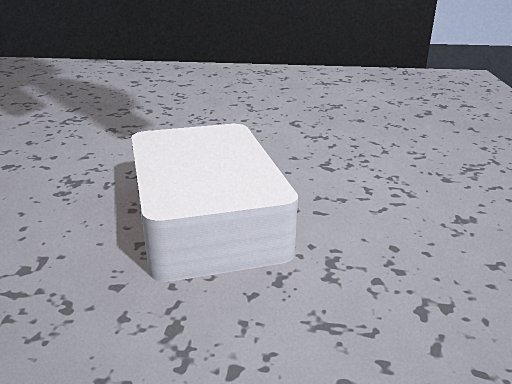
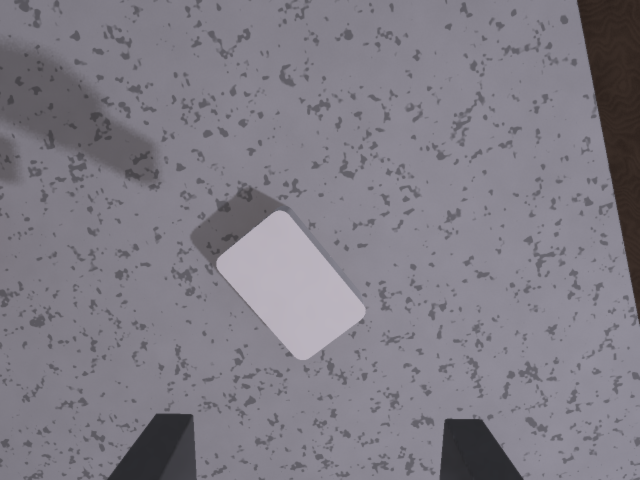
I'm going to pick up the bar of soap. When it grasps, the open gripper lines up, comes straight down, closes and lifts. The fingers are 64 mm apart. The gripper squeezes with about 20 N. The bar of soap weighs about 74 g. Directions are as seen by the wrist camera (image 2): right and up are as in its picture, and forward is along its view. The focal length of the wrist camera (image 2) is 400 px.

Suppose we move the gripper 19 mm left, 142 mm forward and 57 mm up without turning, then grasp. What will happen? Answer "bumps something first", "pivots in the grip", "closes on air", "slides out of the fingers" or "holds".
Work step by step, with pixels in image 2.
Open fingertips: (237, 237) and (341, 238)
Their height above the table: -2 mm
Way in: a finger hits the bar of soap at (216, 261).
Answer: bumps something first
